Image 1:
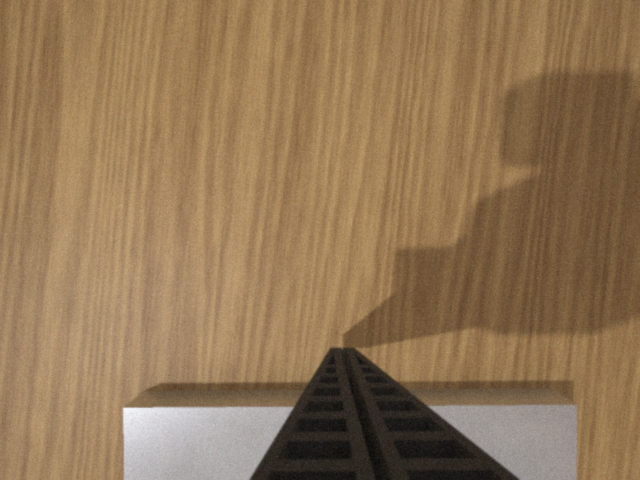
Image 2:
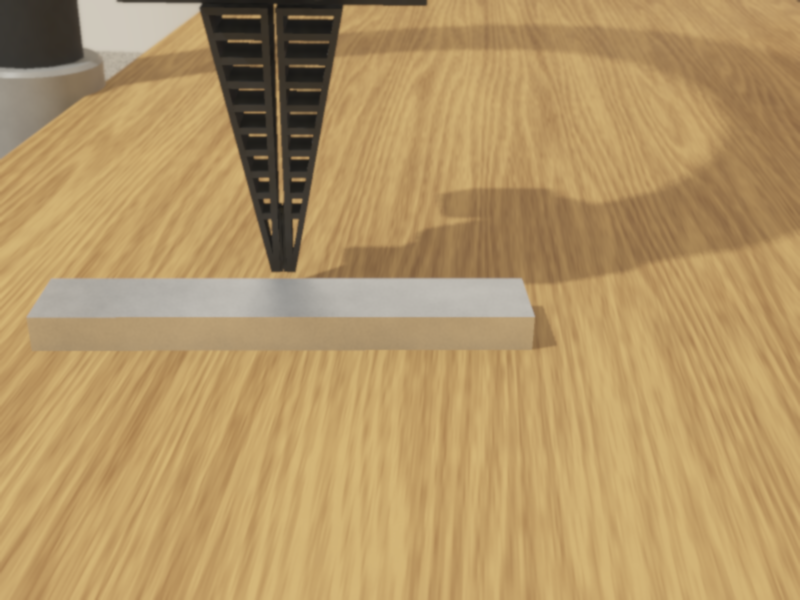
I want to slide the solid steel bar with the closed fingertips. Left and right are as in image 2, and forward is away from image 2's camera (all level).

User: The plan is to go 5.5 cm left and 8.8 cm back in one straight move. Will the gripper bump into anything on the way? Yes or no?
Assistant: Yes
